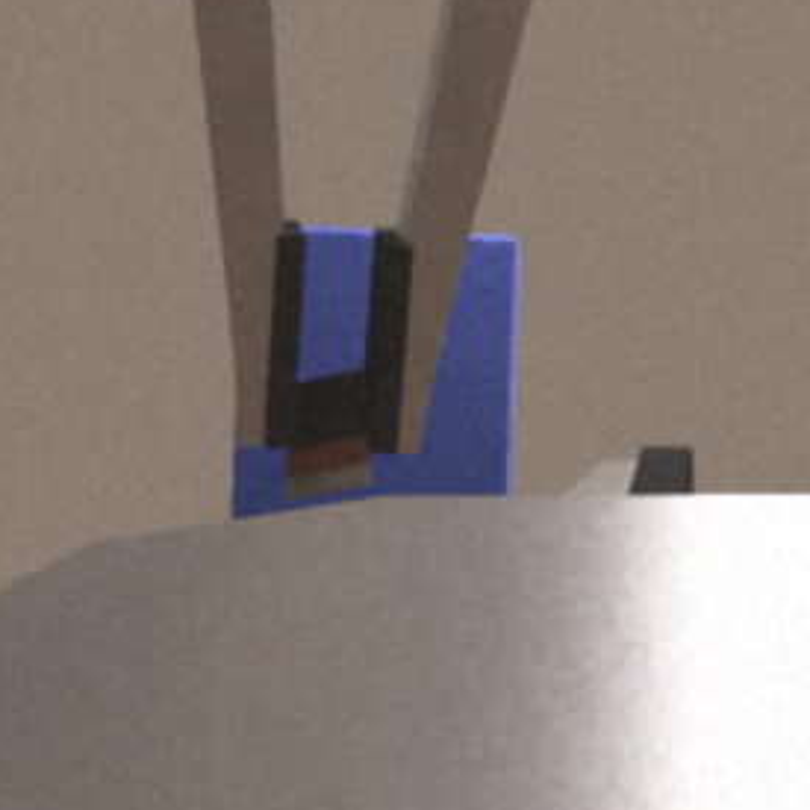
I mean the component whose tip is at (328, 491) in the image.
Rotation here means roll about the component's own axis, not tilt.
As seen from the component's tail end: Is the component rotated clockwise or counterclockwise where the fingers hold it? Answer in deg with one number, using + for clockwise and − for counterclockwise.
24.5

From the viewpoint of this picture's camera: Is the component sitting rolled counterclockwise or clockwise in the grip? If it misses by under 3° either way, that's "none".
counterclockwise

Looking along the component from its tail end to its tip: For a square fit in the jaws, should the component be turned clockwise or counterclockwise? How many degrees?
24.5° counterclockwise
